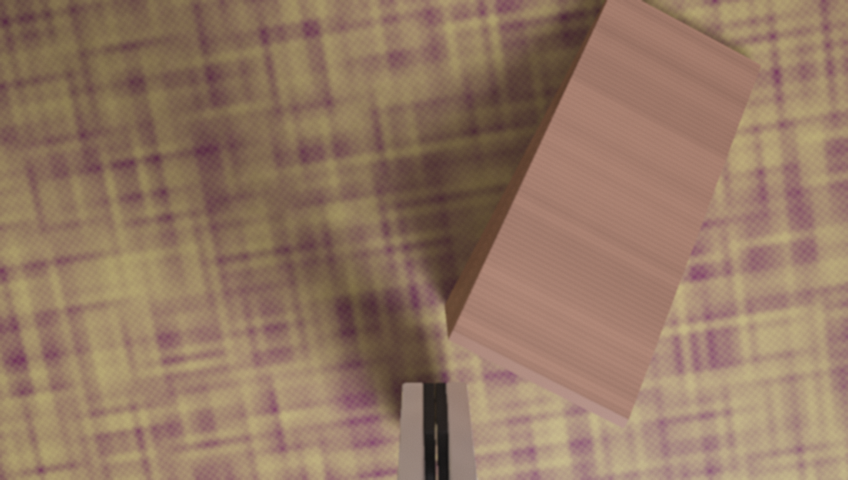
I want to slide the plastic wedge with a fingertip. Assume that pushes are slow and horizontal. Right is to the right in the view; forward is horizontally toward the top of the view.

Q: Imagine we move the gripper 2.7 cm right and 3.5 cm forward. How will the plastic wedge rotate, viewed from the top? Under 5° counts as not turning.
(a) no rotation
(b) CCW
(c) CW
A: a
